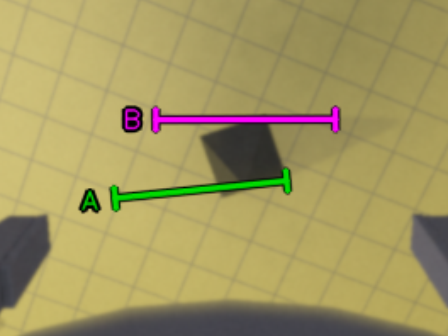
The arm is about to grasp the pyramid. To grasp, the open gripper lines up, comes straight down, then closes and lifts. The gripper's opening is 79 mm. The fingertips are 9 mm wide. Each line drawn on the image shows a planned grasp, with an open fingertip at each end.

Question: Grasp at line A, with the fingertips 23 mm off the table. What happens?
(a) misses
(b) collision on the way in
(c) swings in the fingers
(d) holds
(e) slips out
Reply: d
